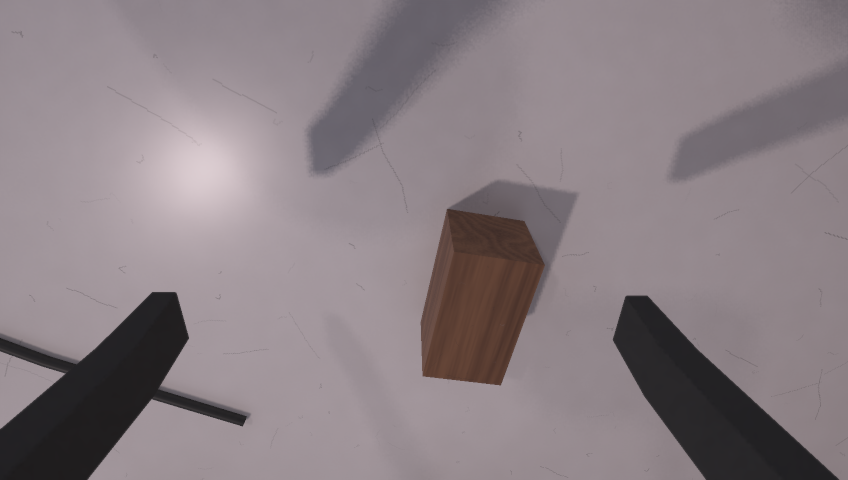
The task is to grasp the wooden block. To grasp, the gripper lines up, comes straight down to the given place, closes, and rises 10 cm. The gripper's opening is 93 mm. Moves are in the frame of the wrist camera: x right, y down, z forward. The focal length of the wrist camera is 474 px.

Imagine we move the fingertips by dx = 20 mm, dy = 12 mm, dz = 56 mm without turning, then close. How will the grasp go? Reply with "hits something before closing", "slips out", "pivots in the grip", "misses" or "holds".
holds
